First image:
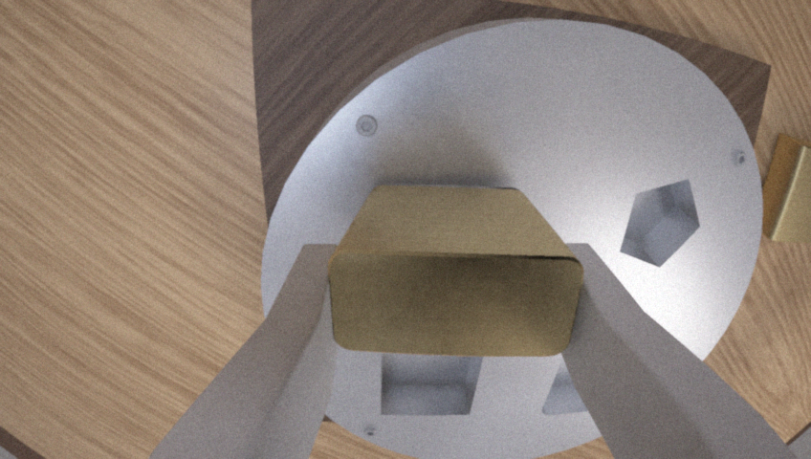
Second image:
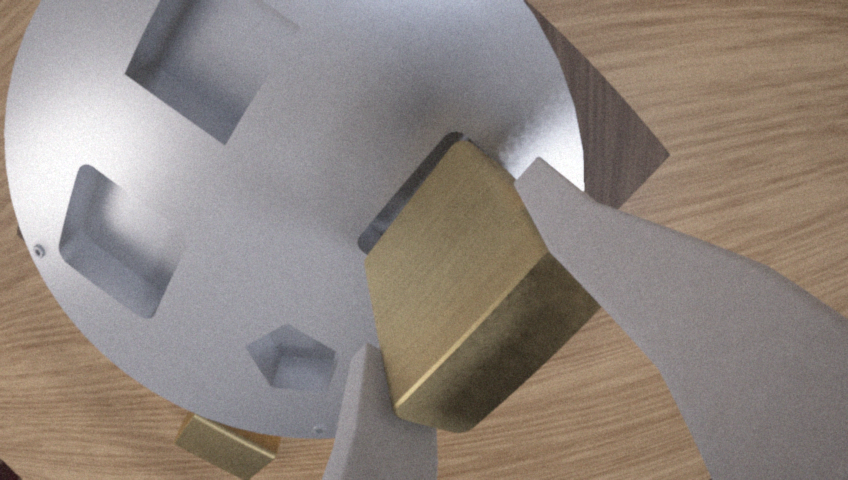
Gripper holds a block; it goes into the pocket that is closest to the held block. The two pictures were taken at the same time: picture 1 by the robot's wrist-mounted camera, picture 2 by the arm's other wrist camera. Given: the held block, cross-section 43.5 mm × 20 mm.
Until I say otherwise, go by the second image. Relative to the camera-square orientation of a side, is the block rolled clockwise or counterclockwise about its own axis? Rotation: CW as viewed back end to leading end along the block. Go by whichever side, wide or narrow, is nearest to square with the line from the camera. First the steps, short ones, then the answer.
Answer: Across its leading end, its midline runs from [389, 279] to [488, 157]
Square to the camera, that would run from [364, 257] to [508, 185]
So it's rolled about 28° counterclockwise
So: counterclockwise

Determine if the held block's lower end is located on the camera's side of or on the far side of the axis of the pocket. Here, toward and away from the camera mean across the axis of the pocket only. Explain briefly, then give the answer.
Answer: The second image: leading end at [436, 221], pocket at [429, 210]
The first image: leading end at [447, 221], pocket at [447, 217]
Let g be the gap along the axis, d the offset away from the second image's camera, and s the offset to the right in the second image
s ≈ 1.6 mm
In the second image it looks 3.0 mm out along the axis: 0.42 g + 0.91 d - 0.01 s = 3.0
In the first image it looks 1.1 mm out along the axis: 0.47 g - 0.41 d - 0.78 s = 1.1
Solving: g = 5.6 mm, d = 0.7 mm
So: far side

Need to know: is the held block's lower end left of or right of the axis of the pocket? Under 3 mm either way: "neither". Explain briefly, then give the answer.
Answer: Leading end at [436, 221], pocket at [429, 210]
Gap along the axis ≈ 5.6 mm
Pushed straight in, it lands at [435, 212]
Its miss has a component of 6.0 px right
Scale that way ≈ 3.68 px/mm
Offset = 6.0 / 3.68 = 1.6 mm
So: neither

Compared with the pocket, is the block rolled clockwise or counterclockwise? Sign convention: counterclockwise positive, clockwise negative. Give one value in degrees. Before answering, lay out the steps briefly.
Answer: Across its leading end, its midline runs from [389, 279] to [488, 157]
Matched to the pocket, that would run from [388, 278] to [489, 159]
So it's rolled about 2° counterclockwise
So: 2

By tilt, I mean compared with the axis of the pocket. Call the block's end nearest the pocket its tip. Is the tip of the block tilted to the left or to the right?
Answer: The tip is tilted to the left.

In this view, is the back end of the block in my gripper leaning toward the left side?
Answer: No

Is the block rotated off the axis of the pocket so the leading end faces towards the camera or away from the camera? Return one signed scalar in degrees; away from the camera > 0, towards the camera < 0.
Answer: -3

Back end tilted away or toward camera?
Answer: away
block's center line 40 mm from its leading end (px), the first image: [453, 284]
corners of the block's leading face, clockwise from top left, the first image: [371, 186], [525, 191], [519, 256], [372, 251]
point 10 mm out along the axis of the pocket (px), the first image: [451, 234]
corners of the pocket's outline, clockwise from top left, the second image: [453, 125], [512, 174], [409, 282], [352, 244]
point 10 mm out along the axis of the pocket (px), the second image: [430, 227]
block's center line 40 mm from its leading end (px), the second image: [486, 321]
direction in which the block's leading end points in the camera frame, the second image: [-0.19, -0.51, 0.84]
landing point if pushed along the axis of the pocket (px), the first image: [445, 212]

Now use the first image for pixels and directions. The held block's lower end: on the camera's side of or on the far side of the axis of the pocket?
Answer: camera's side
